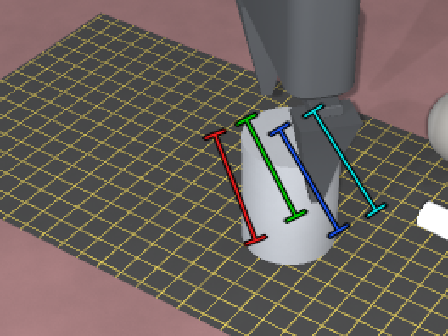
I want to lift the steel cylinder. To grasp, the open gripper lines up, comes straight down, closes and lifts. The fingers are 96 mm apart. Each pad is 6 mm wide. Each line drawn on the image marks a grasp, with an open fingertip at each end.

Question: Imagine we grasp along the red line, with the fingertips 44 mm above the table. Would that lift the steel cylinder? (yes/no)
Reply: no
